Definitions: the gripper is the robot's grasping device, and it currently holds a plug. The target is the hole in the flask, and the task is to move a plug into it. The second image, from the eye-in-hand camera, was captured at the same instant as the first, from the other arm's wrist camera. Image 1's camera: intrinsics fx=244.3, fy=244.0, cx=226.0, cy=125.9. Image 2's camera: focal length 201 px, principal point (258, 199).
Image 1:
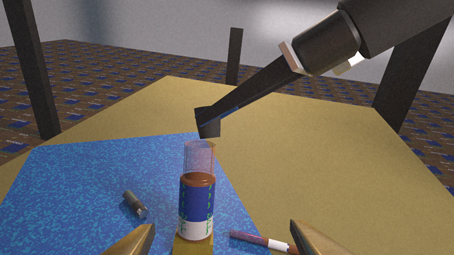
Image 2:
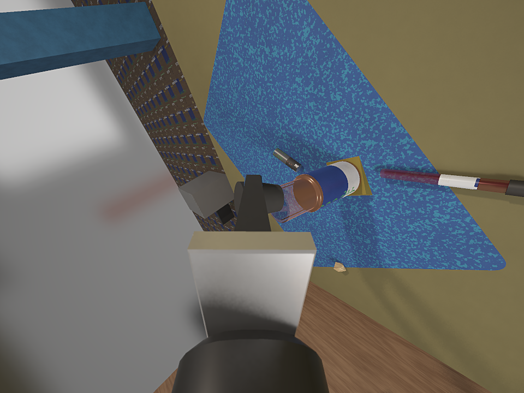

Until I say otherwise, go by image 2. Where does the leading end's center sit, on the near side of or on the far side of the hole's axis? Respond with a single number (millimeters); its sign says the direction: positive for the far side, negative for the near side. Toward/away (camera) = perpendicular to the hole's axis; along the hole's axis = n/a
-13
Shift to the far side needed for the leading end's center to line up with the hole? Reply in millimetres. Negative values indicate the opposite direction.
13
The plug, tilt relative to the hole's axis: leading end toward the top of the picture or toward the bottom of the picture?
Down
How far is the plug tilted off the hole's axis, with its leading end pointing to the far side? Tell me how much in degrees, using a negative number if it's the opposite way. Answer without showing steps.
-7
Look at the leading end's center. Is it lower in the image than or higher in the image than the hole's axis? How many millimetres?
Higher, 7 mm
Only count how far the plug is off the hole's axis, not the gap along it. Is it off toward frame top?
Yes
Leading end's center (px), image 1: (210, 138)
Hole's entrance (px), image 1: (200, 143)
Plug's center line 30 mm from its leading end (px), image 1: (207, 113)
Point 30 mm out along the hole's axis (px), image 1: (201, 119)
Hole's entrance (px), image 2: (276, 205)
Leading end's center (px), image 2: (277, 197)
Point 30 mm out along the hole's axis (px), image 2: (252, 215)
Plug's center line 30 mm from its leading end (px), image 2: (247, 199)
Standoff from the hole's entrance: 5 mm
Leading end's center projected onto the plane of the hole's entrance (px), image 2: (281, 196)
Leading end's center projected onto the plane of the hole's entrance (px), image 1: (209, 142)
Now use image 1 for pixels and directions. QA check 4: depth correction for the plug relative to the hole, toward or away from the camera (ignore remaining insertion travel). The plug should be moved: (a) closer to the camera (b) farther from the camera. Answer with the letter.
a
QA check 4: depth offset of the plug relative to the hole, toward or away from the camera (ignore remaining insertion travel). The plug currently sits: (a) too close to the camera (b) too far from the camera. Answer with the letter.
b
